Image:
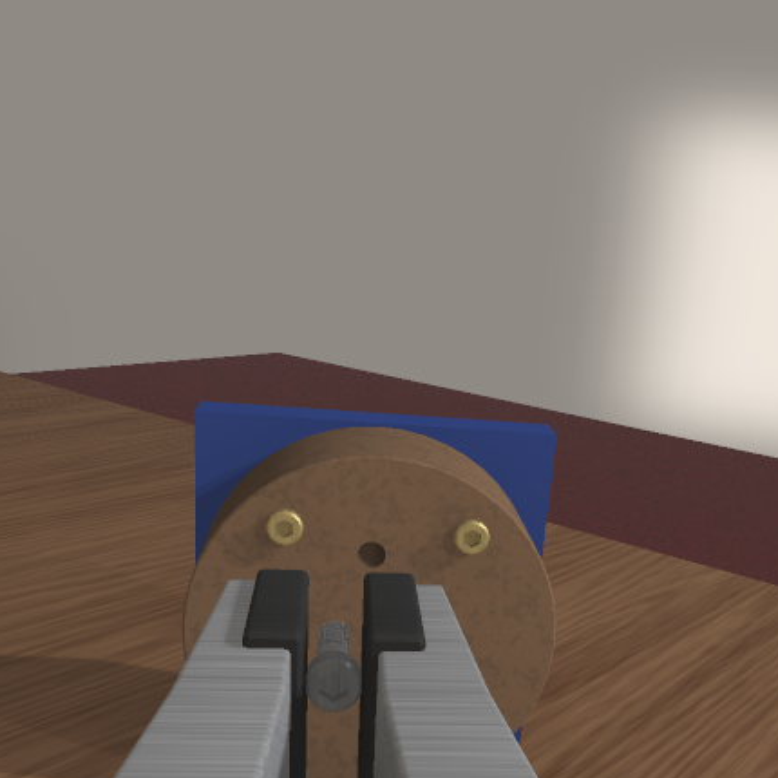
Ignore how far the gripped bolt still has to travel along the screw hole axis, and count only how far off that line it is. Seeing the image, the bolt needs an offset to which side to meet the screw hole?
The right
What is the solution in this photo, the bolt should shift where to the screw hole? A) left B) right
B
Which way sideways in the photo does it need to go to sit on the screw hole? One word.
right
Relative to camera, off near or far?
Near
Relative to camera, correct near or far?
Far
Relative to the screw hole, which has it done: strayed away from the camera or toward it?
toward
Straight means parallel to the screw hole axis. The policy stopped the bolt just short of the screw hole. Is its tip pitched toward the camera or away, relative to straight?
Its tip is pitched away from the camera.
